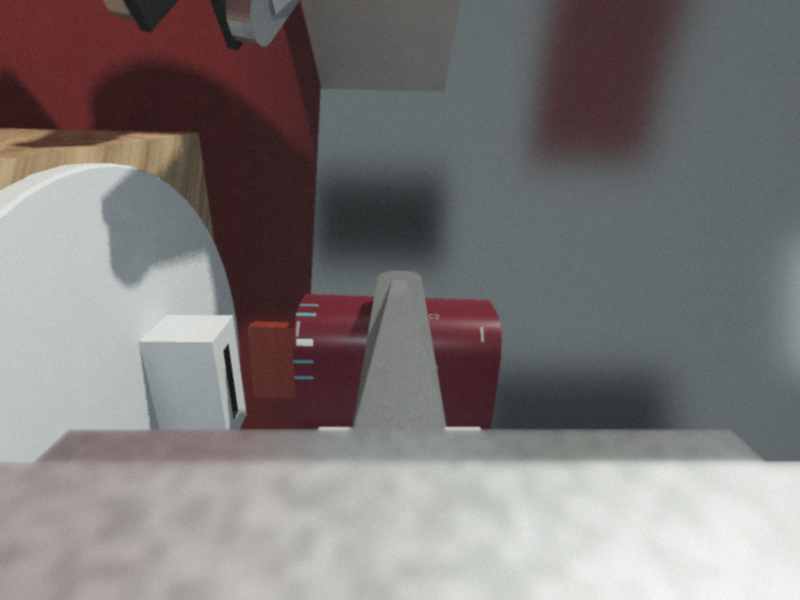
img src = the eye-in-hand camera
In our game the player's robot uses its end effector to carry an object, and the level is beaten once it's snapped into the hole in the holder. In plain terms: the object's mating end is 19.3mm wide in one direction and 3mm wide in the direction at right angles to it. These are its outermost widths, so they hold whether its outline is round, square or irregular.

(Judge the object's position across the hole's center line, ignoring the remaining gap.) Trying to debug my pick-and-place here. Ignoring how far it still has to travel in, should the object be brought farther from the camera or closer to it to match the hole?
Farther
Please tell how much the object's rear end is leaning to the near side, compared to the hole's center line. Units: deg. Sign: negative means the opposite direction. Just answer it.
-1
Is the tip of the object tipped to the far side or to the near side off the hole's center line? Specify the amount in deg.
1 degree to the near side
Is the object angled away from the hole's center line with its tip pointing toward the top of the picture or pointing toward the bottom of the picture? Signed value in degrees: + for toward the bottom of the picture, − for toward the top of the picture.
-1
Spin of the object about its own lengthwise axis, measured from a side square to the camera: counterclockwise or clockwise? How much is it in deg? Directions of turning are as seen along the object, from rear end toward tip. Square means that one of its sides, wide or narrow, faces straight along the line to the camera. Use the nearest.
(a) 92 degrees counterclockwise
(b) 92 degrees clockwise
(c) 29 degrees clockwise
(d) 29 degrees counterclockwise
d
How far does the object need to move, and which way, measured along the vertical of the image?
5.6 mm toward the bottom
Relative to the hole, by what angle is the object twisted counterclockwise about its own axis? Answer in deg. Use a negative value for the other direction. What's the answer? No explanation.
-2
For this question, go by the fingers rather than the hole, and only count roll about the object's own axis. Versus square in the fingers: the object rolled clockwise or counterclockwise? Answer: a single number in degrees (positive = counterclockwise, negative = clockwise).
0
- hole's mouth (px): [231, 382]
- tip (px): [252, 359]
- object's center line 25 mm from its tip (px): [354, 362]
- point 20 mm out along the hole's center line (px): [311, 383]
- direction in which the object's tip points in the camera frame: [-1.00, -0.03, -0.03]
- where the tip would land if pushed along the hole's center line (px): [228, 359]
